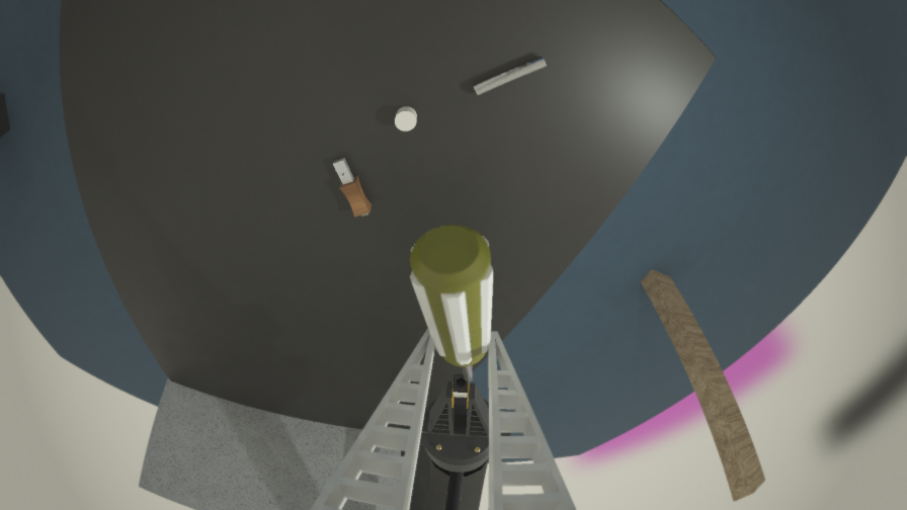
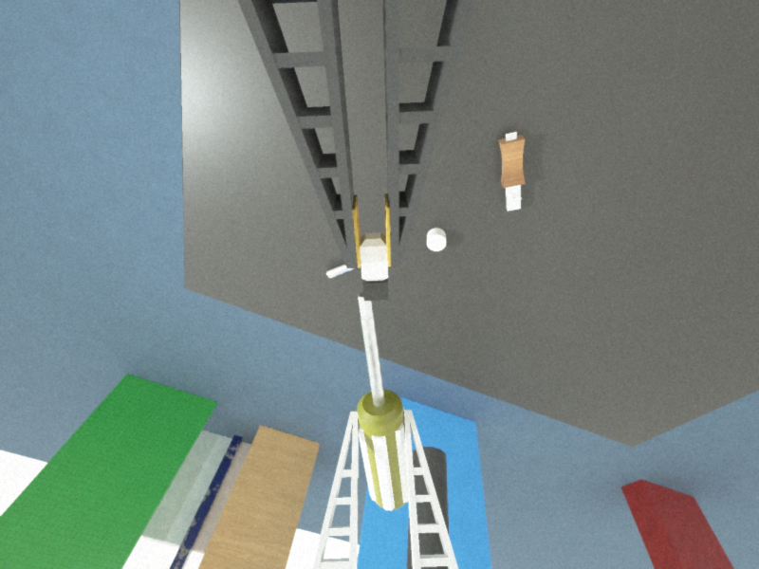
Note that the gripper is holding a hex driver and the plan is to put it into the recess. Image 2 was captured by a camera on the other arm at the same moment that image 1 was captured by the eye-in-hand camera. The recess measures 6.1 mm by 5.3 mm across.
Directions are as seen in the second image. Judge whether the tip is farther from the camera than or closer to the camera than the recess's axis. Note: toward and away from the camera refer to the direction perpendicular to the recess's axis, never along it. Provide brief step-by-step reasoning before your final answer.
The second image: tip at (364, 294), recess at (376, 294)
The first image: tip at (468, 378), recess at (460, 382)
Let g be the gap along the axis, d the offset away from the second image's camera, and s the offset to the right in the second image
s ≈ -4.7 mm
In the second image it looks -0.3 mm out along the axis: 0.86 g - 0.51 d - 0.01 s = -0.3
In the first image it looks 2.3 mm out along the axis: 0.26 g + 0.96 d + 0.11 s = 2.3
Solving: g = 1.2 mm, d = 2.6 mm
=> Farther

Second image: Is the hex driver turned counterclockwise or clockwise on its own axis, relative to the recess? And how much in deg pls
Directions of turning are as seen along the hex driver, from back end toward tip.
Unclear from this view: probably between 23° clockwise and 5° counterclockwise. I'd look again from closer, or from another side.

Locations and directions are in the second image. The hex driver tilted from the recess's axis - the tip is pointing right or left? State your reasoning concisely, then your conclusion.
Tip at (364, 294)
50 mm back along its center line: (377, 387)
If it were straight, that would be at (371, 385)
The difference has a component of 5.9 px right
At about 2.14 px/mm, that's 5.9 / 2.14 = 2.8 mm
Its back end leans asin(2.8 / 50) = 3° that way, so its tip points left
=> Left

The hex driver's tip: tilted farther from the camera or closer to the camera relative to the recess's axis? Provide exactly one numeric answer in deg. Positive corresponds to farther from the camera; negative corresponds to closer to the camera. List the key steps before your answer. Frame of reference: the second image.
Tip at (364, 294)
50 mm back along its center line: (377, 387)
If it were straight, that would be at (371, 385)
The difference has a component of 2.1 px closer to the camera
At about 1.63 px/mm, that's 2.1 / 1.63 = 1.3 mm
Its back end leans asin(1.3 / 50) = 1° that way, so its tip points farther from the camera
=> 1

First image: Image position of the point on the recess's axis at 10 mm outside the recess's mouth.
(460, 377)

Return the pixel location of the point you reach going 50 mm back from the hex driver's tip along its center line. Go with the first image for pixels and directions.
(464, 352)

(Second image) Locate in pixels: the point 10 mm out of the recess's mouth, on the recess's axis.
(377, 315)

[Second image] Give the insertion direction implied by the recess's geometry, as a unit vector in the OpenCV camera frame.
[-0.04, -0.88, -0.47]

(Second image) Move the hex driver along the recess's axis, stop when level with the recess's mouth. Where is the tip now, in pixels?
(364, 291)

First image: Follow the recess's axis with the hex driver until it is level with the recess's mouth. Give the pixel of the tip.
(468, 378)

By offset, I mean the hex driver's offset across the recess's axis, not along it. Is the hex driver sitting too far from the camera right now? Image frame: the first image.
Yes

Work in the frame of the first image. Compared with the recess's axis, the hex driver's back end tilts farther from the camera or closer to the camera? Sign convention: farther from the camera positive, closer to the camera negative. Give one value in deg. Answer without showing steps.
-1
